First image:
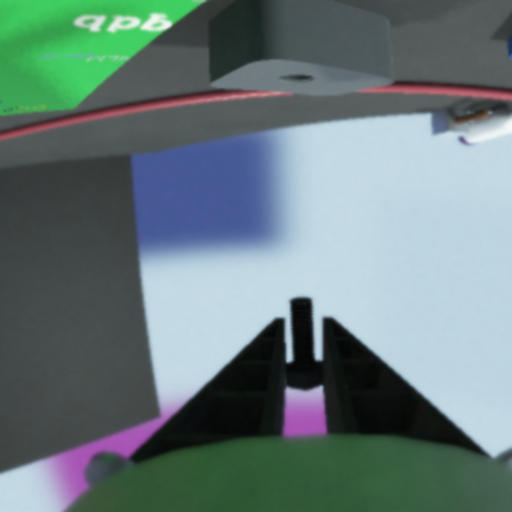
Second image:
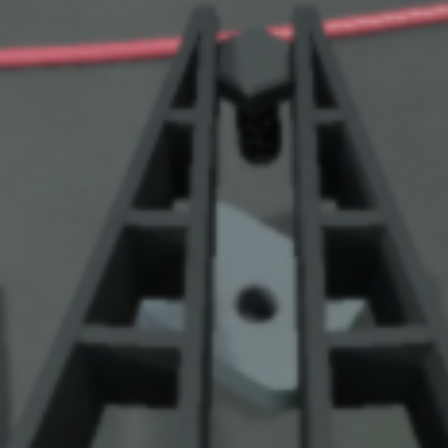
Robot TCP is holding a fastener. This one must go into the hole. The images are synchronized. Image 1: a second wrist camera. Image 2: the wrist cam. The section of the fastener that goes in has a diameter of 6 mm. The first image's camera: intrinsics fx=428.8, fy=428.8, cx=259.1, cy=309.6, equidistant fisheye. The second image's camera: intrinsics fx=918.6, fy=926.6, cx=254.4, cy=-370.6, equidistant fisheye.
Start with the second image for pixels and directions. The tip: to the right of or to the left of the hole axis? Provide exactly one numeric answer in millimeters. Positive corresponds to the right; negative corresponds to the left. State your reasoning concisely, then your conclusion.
Tip at (260, 149), hole at (258, 303)
Gap along the axis ≈ 51.2 mm
Pushed straight in, it lands at (259, 290)
Its miss has a component of 0.8 px to the right
Scale that way ≈ 5.65 px/mm
Offset = 0.8 / 5.65 = 0.1 mm
Final answer: 0.1
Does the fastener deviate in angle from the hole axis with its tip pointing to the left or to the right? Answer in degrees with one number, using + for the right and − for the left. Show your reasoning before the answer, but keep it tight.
Tip at (260, 149)
20 mm back along its center line: (254, 68)
If it were straight, that would be at (260, 65)
The difference has a component of 6.0 px to the left
At about 8.23 px/mm, that's 6.0 / 8.23 = 0.7 mm
Its back end leans asin(0.7 / 20) = 2° that way, so its tip points to the right
Final answer: 2
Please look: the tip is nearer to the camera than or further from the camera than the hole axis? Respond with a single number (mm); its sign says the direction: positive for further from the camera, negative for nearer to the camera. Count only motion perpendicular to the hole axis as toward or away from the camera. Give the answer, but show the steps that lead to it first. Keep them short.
The second image: tip at (260, 149), hole at (258, 303)
The first image: tip at (300, 299), hole at (294, 79)
Let g be the gap along the axis, d the offset away from the second image's camera, and s the offset to the right in the second image
s ≈ 0.1 mm
In the second image it looks 21.9 mm out along the axis: 0.38 g + 0.93 d = 21.9
In the first image it looks 50.5 mm out along the axis: 0.98 g + 0.22 d = 50.5
Solving: g = 50.9 mm, d = 2.7 mm
Final answer: 2.7
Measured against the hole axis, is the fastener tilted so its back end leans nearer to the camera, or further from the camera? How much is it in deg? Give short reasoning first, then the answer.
If it were straight, the fastener would be seen about 32° from end-on
It's seen about 31° from end-on
Its back end leans 32 - 31 = 1° nearer to the camera, so its tip points further from the camera
Final answer: Nearer, 1 degree
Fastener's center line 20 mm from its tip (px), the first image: (304, 375)
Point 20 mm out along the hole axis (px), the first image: (298, 167)
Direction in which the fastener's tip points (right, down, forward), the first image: [-0.08, -0.96, -0.29]
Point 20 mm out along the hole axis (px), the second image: (258, 258)
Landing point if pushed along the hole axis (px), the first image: (294, 81)
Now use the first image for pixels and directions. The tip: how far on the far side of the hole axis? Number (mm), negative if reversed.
2.7
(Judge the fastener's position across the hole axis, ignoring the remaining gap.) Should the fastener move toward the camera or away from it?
toward
